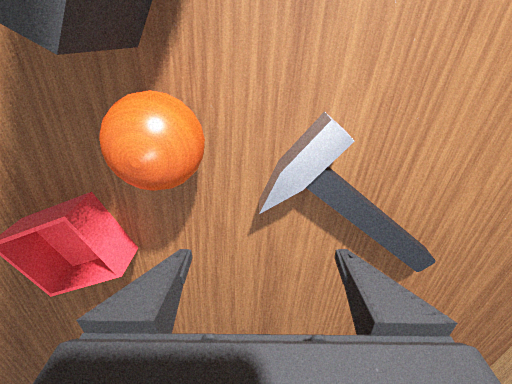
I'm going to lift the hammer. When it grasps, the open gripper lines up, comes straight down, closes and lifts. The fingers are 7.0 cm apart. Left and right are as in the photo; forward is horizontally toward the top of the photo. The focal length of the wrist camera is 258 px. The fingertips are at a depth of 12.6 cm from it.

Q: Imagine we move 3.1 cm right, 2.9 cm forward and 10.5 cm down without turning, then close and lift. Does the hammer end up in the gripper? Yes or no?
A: No
